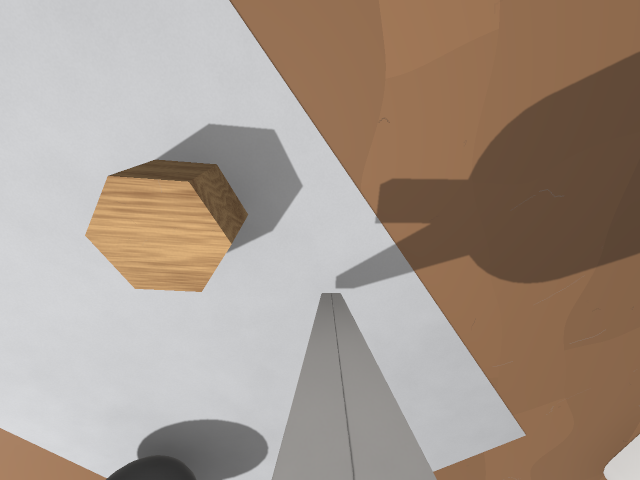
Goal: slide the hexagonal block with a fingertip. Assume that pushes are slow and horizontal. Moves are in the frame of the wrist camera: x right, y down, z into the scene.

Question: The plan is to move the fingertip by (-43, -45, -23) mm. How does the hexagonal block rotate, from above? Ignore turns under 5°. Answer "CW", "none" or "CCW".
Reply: CCW

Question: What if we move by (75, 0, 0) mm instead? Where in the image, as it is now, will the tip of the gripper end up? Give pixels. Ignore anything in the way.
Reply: (498, 297)

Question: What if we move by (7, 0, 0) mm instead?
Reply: (347, 297)
